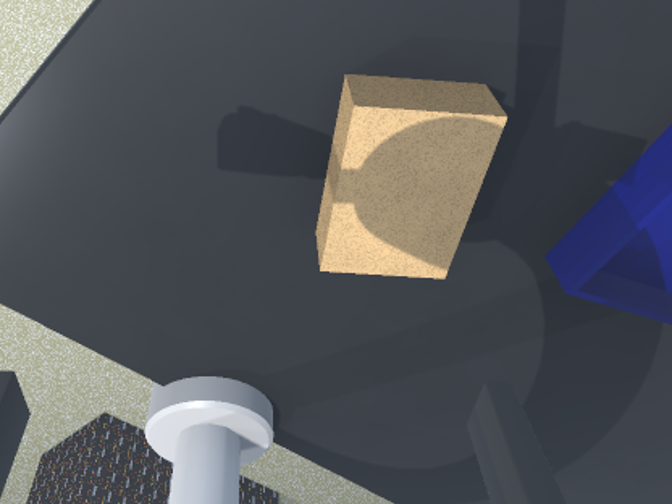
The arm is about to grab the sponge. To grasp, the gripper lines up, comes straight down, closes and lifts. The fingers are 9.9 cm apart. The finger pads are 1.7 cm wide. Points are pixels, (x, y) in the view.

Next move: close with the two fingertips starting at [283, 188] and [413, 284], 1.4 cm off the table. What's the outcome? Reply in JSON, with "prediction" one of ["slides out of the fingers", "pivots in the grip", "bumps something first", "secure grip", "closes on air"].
{"prediction": "slides out of the fingers"}
